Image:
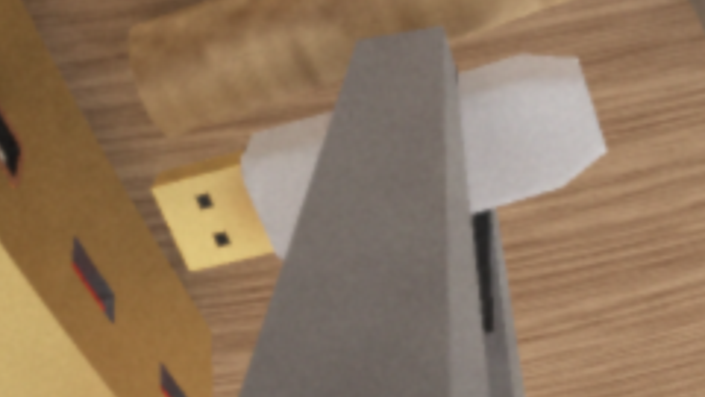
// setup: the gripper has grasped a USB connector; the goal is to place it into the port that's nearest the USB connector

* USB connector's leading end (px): (173, 222)
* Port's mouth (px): (94, 281)
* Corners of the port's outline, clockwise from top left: (74, 233), (115, 295), (113, 326), (71, 265)
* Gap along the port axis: 12.0 mm
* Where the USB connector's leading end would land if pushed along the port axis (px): (82, 241)

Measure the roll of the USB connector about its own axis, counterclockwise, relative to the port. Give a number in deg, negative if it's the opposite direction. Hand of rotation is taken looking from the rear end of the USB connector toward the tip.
-20.9

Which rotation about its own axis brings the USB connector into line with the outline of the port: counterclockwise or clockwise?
Counterclockwise

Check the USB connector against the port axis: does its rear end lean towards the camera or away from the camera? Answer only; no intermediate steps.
Towards

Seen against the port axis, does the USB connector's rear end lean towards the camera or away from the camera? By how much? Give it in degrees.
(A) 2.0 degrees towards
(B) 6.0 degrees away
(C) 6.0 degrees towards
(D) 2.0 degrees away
C

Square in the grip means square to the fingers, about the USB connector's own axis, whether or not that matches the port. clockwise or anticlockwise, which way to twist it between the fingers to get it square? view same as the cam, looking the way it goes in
anticlockwise

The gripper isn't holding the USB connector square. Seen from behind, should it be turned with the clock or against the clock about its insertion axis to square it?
It should be turned against the clock.

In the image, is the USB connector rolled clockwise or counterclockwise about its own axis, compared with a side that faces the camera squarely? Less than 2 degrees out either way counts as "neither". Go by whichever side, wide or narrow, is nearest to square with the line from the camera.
Counterclockwise

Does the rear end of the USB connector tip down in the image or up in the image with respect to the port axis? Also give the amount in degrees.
1.0 degrees up
